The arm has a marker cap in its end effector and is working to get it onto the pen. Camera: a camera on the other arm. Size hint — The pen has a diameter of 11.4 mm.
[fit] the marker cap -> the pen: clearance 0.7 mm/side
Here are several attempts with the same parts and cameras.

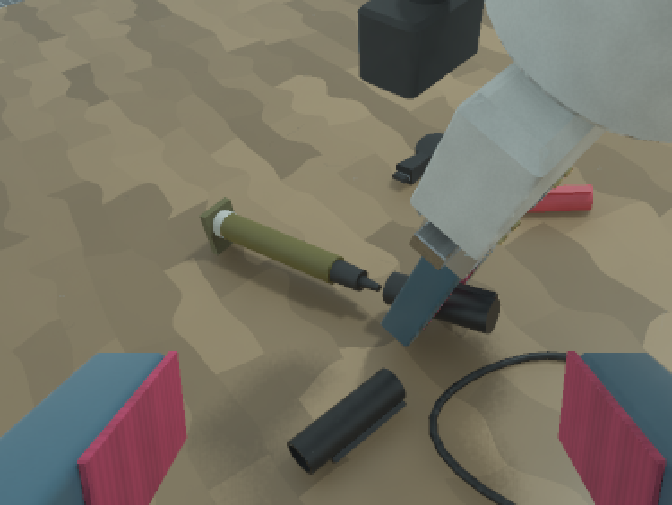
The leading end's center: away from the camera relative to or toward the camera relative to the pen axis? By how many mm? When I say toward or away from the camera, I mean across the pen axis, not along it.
Away, 1 mm
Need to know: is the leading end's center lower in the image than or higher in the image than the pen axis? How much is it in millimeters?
Higher, 2 mm
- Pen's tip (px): (379,288)
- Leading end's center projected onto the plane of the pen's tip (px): (381,284)
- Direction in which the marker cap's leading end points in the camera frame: [-0.85, -0.28, 0.45]

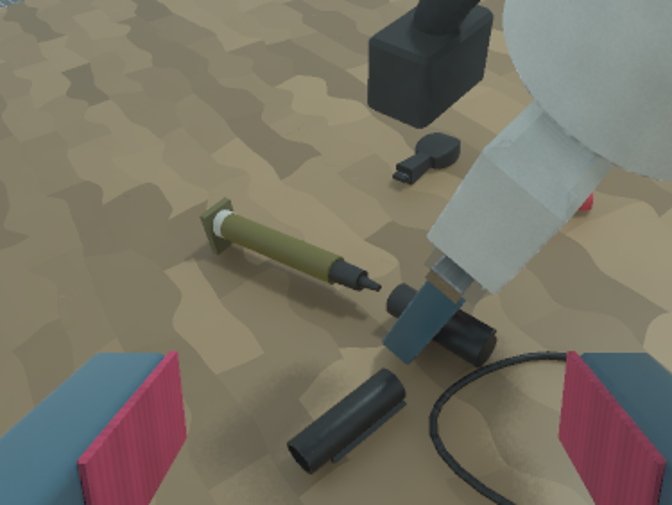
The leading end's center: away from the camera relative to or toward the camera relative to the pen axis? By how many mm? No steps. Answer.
Away, 3 mm
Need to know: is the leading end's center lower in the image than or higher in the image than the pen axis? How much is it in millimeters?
Lower, 1 mm
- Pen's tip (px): (379,288)
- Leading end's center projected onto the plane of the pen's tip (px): (380,291)
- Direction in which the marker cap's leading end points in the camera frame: [-0.75, -0.49, 0.45]

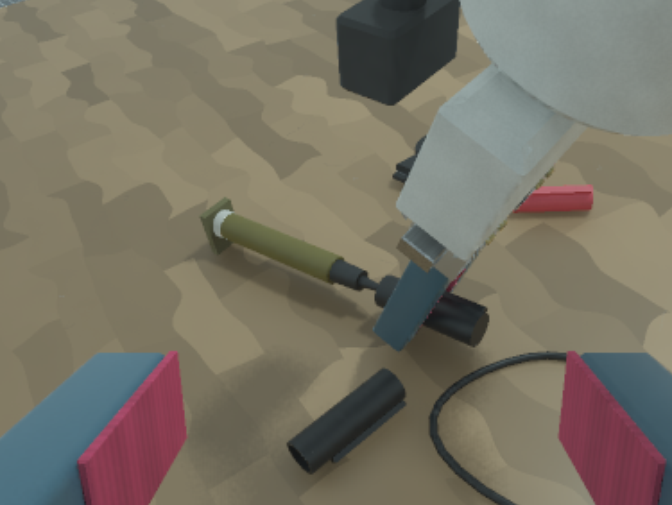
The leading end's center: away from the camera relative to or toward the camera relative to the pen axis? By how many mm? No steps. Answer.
0 mm
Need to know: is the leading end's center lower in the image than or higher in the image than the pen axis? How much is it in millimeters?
0 mm
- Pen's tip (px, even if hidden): (379,288)
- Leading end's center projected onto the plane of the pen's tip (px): (379,288)
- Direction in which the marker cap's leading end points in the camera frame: [-0.80, -0.37, 0.46]

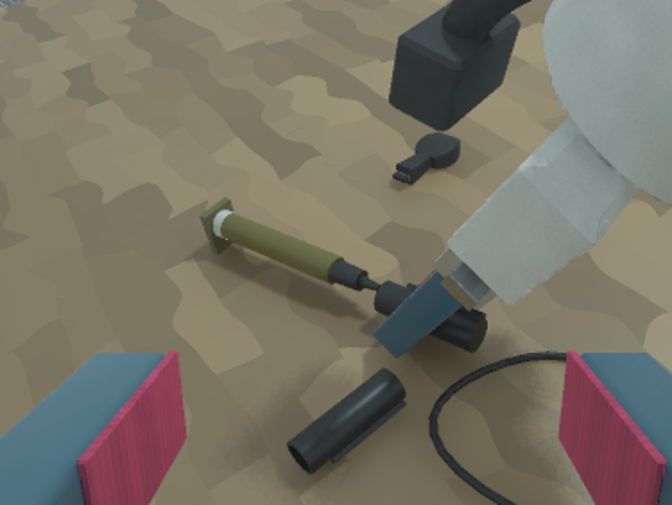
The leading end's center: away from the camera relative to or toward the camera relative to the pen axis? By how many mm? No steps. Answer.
Away, 2 mm
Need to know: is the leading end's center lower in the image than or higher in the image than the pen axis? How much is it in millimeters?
Lower, 3 mm
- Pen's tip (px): (379,288)
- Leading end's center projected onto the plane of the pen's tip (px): (378,294)
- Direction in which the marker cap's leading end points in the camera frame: [-0.80, -0.37, 0.46]

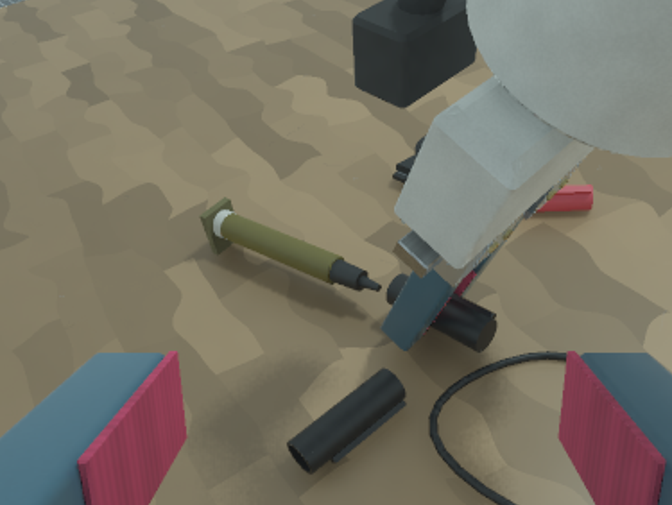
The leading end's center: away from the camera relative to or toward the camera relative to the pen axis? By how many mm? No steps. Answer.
Away, 3 mm
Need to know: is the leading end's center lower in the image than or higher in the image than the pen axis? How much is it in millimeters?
Higher, 3 mm
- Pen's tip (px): (379,288)
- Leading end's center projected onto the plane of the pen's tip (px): (384,284)
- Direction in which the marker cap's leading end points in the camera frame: [-0.74, -0.44, 0.50]

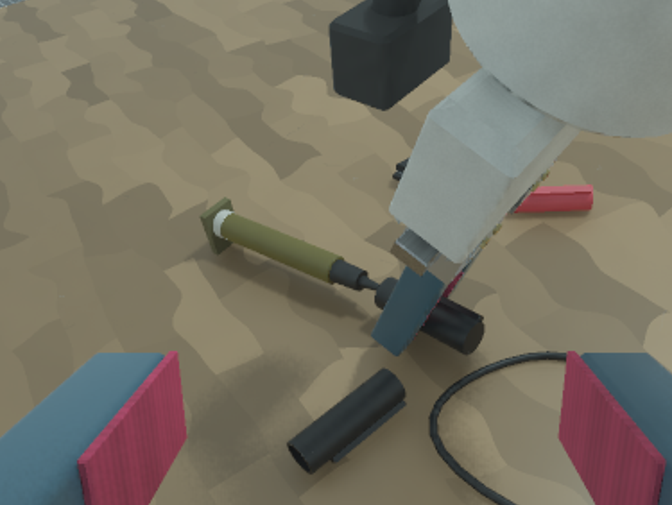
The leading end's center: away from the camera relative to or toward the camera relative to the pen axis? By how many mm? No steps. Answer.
Away, 1 mm
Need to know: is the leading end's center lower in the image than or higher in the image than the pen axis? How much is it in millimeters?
Lower, 1 mm
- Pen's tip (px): (379,288)
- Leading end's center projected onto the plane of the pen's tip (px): (380,290)
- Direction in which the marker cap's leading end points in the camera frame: [-0.74, -0.43, 0.52]

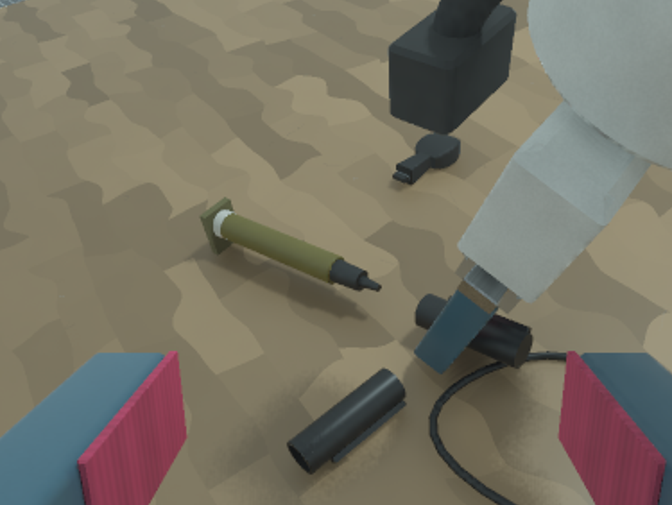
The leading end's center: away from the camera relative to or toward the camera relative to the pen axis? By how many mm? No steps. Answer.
Away, 4 mm
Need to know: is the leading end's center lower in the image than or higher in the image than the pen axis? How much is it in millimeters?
Lower, 1 mm
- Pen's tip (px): (379,288)
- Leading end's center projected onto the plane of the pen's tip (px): (382,292)
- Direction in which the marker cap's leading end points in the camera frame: [-0.78, -0.37, 0.50]

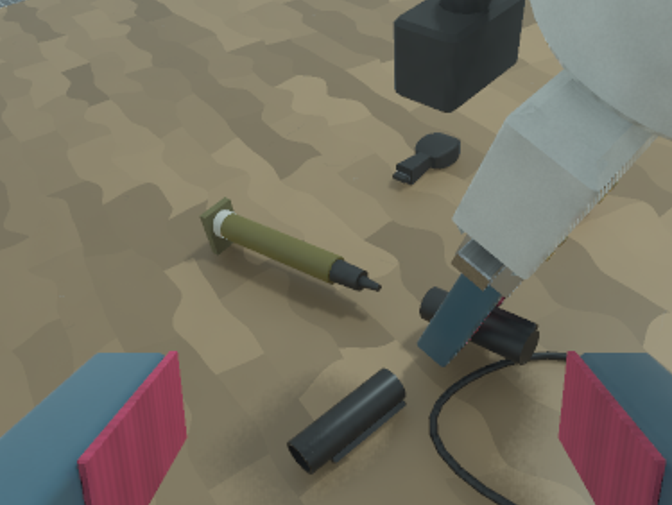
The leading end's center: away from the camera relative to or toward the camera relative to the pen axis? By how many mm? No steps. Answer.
Away, 1 mm
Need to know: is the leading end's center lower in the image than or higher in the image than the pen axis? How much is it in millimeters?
Higher, 3 mm
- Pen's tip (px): (379,288)
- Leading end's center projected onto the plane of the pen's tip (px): (382,283)
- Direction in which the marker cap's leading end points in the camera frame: [-0.77, -0.40, 0.50]
